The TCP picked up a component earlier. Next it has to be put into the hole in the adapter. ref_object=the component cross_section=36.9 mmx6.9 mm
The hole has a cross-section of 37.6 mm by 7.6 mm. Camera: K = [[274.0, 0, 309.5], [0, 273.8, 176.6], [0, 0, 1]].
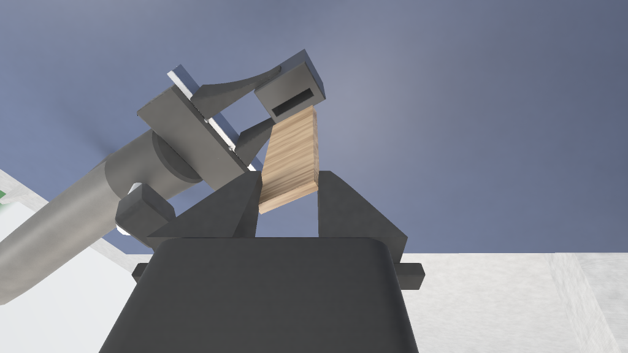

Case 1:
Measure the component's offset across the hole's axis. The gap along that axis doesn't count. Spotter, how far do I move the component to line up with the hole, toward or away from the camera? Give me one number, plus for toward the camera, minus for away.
+5.9 mm
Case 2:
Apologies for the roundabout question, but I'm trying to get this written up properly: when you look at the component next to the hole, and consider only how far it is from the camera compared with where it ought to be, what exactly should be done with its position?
Move it closer to the camera
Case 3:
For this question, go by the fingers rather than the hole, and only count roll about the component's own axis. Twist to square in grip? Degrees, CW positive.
+29°
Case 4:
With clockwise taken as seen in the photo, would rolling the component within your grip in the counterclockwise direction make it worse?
Yes
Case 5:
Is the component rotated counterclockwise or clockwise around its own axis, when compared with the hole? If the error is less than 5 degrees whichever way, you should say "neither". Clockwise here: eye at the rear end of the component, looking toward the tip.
neither
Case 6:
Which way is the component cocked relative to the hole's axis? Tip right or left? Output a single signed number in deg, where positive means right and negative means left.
1
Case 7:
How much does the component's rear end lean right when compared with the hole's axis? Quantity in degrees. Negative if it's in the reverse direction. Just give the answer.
-1
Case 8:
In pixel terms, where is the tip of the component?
(294, 118)
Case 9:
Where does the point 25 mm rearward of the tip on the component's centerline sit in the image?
(293, 133)
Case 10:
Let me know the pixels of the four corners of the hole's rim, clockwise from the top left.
(271, 109), (309, 87), (314, 95), (276, 116)
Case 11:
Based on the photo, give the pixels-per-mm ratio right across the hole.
1.2
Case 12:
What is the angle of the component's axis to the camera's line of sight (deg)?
25
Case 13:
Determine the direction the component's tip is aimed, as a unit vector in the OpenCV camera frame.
[0.00, -0.60, 0.80]
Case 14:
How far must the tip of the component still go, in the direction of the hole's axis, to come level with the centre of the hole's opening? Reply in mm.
19.5 mm
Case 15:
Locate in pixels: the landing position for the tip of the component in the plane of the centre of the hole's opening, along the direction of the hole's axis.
(295, 109)
